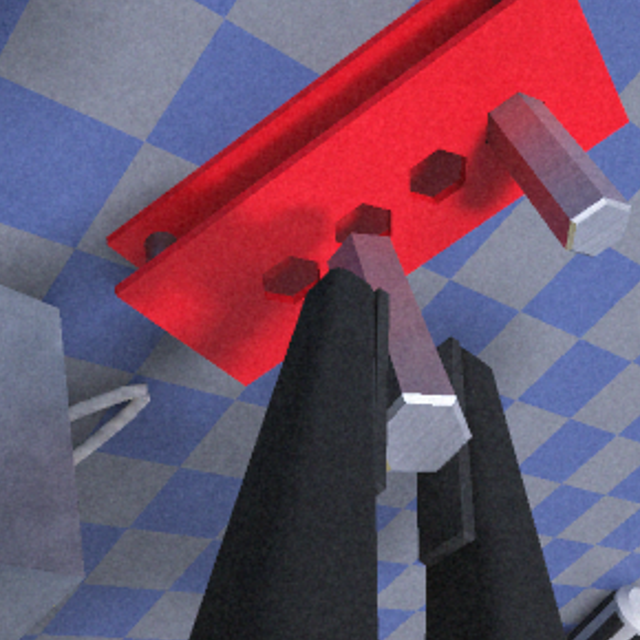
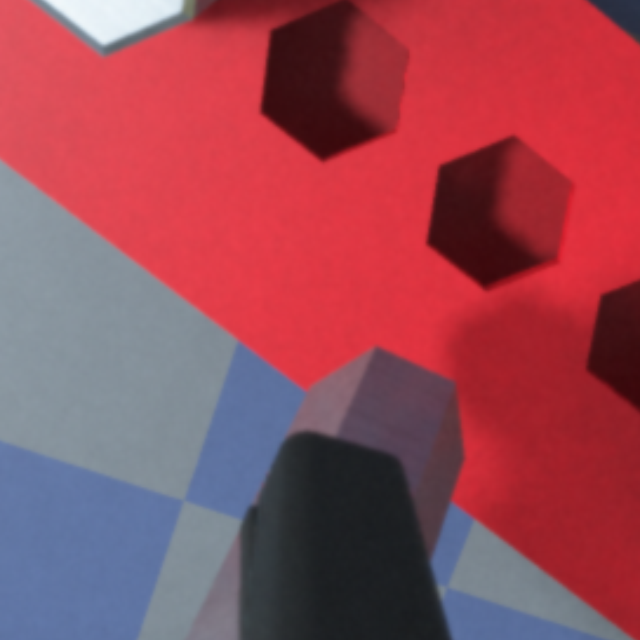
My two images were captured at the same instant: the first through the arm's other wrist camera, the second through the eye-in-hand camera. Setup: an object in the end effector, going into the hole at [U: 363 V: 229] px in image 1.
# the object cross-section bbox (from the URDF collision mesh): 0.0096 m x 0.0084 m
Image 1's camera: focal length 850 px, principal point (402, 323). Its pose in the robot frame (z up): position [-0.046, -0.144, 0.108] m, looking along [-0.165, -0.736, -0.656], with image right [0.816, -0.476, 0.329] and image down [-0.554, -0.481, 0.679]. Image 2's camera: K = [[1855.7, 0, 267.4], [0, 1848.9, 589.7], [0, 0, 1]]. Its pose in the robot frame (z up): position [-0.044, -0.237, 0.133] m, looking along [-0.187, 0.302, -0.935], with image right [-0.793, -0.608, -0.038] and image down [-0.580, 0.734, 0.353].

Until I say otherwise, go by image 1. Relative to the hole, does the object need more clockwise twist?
Yes.
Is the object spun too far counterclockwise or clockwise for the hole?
Counterclockwise
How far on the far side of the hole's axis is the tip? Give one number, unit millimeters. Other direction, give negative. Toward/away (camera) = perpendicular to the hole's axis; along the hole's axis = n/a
-11
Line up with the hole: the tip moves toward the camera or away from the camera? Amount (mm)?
away, 11 mm
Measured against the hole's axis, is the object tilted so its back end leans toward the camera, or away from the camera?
toward
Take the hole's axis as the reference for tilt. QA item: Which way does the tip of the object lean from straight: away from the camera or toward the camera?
The tip leans 19° away from the camera.
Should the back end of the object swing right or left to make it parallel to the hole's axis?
right
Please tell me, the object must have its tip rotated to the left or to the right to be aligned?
To the left.
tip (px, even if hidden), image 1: (364, 263)
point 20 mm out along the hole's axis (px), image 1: (408, 320)
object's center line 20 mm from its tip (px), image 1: (390, 342)
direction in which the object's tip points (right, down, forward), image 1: [-0.17, -0.48, 0.86]
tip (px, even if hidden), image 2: (389, 417)
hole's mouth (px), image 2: (500, 214)
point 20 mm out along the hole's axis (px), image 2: (529, 275)
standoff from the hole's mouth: 18 mm
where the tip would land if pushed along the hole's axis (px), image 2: (383, 344)
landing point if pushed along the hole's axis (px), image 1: (326, 182)
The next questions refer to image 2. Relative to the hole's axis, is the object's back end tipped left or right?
left
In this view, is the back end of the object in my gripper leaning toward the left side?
Yes
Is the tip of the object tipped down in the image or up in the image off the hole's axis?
up
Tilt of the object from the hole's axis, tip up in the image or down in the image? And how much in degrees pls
up, 14°
